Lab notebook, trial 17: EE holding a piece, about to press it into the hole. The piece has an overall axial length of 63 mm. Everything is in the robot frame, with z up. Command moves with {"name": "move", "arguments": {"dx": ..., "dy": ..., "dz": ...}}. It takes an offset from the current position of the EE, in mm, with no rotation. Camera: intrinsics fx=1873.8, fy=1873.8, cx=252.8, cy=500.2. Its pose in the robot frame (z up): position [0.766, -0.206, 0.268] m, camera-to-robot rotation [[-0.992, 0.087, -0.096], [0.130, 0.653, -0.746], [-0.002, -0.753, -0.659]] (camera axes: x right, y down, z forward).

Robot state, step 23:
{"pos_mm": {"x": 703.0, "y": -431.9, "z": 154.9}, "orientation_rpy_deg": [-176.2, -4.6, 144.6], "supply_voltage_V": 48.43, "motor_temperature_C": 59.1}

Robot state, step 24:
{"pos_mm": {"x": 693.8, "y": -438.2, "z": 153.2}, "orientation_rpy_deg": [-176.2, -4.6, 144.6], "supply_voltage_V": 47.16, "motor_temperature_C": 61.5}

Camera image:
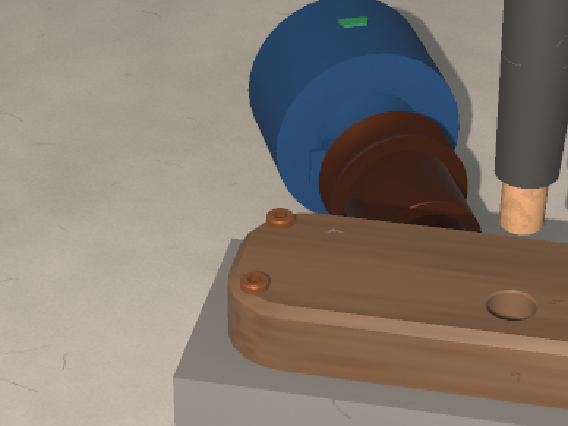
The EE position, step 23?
{"x": 703.0, "y": -431.9, "z": 154.9}
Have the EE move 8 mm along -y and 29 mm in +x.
{"name": "move", "arguments": {"dx": 29.0, "dy": -8.0, "dz": 0.0}}
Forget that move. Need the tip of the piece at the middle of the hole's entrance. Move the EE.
{"name": "move", "arguments": {"dx": 0.0, "dy": -0.2, "dz": -15.2}}
